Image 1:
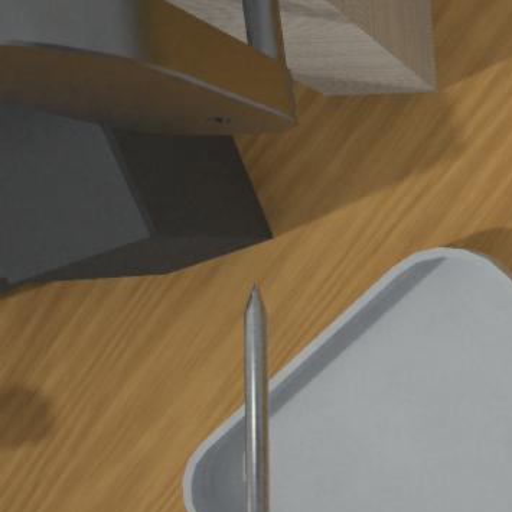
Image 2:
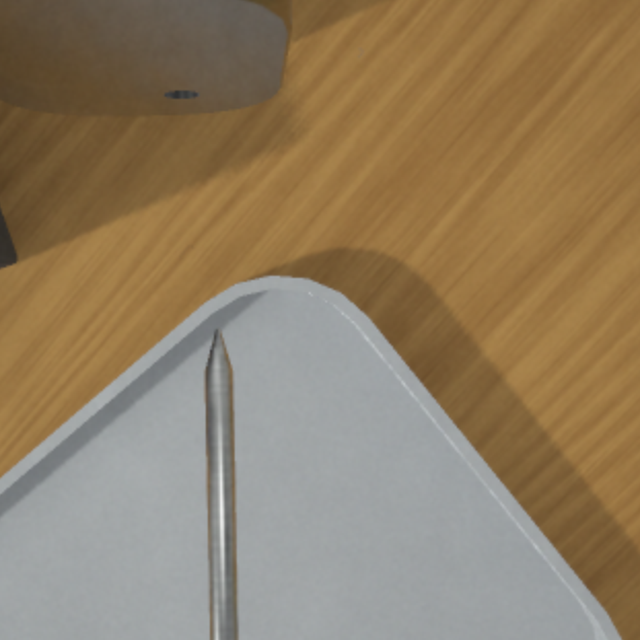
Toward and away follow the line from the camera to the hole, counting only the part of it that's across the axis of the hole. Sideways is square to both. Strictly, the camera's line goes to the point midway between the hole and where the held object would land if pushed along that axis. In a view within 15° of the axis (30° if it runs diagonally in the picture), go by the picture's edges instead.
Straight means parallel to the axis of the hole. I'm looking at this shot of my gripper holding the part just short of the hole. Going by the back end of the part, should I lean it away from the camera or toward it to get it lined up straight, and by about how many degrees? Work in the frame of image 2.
Away from the camera, 11°
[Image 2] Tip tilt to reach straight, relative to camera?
11° toward the camera.
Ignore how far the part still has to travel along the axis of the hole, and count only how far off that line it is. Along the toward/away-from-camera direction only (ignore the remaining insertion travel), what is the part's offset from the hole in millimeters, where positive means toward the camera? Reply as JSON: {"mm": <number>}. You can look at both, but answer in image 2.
{"mm": 2.4}
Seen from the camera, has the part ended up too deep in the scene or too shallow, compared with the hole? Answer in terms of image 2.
Too shallow
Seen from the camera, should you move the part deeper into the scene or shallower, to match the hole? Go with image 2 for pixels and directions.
Deeper
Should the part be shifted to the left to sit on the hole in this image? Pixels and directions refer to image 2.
Yes
